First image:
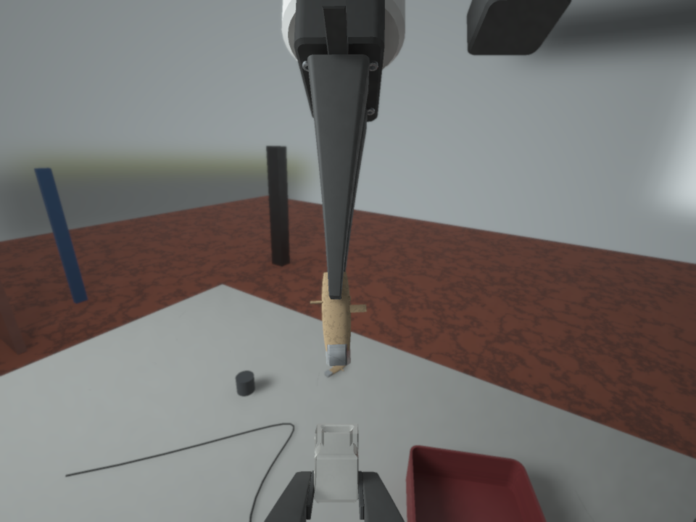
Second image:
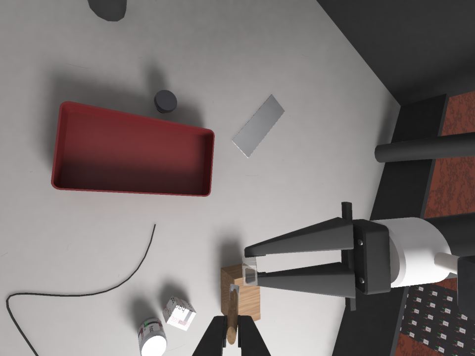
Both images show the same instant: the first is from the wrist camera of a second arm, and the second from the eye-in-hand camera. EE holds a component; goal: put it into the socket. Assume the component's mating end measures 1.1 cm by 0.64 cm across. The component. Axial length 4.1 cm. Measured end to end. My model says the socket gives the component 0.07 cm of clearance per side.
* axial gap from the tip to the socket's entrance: 22 mm
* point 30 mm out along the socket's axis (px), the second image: (250, 296)
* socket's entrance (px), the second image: (249, 275)
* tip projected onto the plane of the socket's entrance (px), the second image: (236, 276)
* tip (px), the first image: (338, 364)
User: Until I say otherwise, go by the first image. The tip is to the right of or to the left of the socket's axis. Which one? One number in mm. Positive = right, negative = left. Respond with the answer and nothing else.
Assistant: 0
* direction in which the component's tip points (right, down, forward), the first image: [0.04, 0.99, -0.17]
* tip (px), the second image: (234, 290)
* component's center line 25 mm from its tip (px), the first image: (336, 307)
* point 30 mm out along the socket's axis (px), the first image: (337, 349)
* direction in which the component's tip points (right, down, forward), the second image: [0.03, -0.07, 1.00]
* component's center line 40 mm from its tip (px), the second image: (231, 334)
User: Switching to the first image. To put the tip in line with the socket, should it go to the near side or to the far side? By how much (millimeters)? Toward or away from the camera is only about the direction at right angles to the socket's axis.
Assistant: near side, 11 mm
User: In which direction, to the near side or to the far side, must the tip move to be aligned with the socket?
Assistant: near side
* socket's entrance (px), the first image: (337, 428)
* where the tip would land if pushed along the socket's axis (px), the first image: (337, 419)
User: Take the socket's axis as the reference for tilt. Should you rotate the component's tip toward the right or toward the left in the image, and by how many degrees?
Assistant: Toward the left, 3°
